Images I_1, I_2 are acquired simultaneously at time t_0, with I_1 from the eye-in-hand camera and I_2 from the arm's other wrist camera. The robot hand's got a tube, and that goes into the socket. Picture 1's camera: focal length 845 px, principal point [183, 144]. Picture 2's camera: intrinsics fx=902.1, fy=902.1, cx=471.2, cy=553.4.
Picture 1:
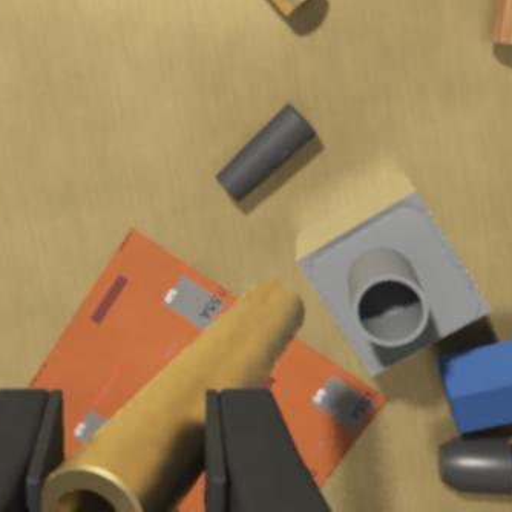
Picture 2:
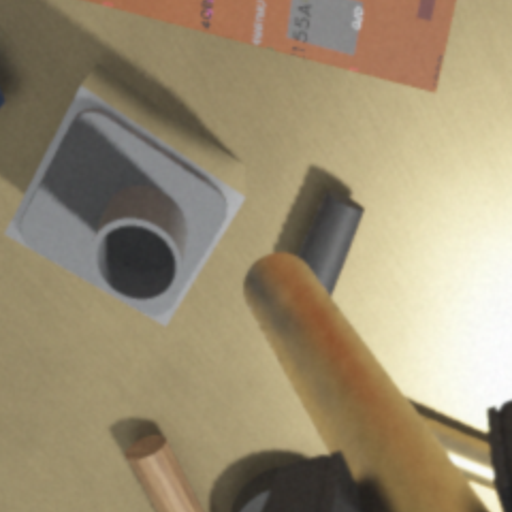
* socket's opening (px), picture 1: [390, 310]
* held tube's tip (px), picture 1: [273, 310]
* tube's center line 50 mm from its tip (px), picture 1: [225, 366]
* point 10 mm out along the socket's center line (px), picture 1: [393, 322]
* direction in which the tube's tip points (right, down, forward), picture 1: [0.31, -0.06, 0.95]
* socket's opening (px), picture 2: [136, 263]
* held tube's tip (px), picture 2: [279, 288]
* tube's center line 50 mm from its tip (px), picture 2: [338, 379]
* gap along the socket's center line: 3.1 cm
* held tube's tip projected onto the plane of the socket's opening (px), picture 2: [275, 247]
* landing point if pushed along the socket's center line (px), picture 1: [277, 277]

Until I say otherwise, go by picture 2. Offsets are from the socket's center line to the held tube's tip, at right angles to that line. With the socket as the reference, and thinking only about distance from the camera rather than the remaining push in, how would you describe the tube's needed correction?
Further from the camera

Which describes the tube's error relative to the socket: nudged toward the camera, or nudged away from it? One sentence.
It's nudged toward the camera.

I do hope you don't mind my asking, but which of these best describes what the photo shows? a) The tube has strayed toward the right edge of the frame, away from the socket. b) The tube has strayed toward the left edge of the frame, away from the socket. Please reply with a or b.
a

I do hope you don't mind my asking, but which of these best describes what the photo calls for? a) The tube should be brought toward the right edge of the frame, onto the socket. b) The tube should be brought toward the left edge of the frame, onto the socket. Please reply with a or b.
b
